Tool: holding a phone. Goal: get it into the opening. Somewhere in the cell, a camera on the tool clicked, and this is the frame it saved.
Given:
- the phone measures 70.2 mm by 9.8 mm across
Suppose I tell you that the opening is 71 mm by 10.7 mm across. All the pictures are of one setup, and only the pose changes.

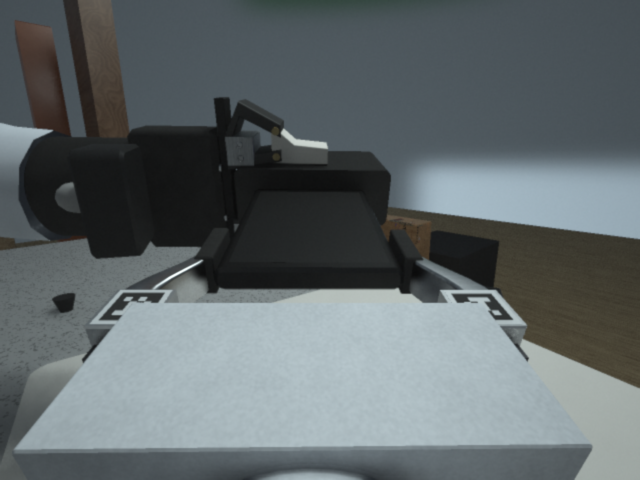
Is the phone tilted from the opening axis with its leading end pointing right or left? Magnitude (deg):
Left, 0.1°

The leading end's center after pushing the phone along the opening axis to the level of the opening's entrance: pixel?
(309, 196)

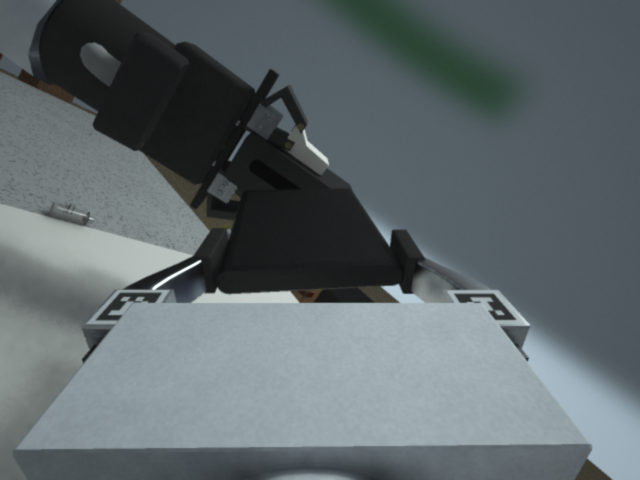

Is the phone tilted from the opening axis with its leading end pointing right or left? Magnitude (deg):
Left, 5.4°

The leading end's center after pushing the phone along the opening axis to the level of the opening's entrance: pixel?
(299, 183)

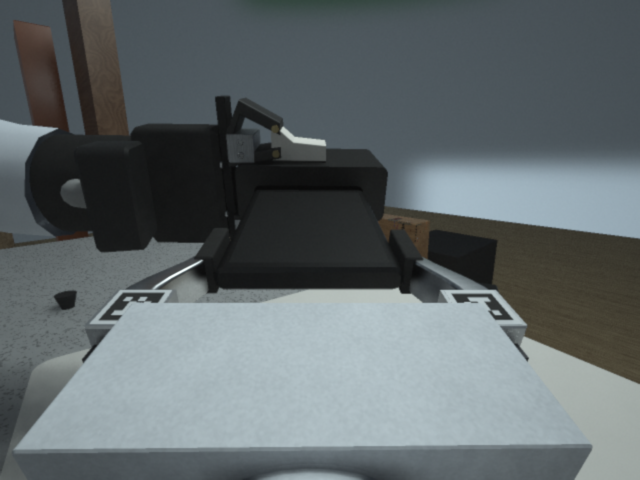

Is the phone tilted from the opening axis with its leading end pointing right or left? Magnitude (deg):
Left, 0.2°

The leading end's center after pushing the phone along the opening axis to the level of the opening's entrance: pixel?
(309, 194)
